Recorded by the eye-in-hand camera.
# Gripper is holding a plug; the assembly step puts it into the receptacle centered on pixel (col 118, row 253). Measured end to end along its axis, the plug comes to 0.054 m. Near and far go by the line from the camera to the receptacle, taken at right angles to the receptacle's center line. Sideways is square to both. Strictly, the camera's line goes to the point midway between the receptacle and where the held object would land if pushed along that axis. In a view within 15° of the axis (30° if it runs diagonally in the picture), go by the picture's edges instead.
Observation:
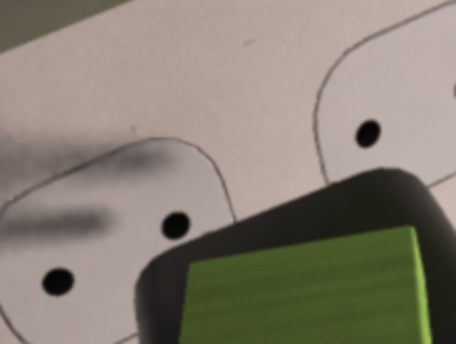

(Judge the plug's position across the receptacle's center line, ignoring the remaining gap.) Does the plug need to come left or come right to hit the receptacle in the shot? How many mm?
Left, 20 mm
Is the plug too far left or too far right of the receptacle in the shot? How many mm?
Right, 20 mm
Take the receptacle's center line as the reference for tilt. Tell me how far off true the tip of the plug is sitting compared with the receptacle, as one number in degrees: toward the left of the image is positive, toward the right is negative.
-14.1°
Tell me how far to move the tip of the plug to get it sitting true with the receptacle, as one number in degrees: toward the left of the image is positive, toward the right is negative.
14.1°
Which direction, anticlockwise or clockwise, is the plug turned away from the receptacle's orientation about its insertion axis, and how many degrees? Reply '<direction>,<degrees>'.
anticlockwise,5.2
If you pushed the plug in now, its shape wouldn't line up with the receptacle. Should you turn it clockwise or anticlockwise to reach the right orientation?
Turn it clockwise.
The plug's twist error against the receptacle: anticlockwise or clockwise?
The twist error is anticlockwise.
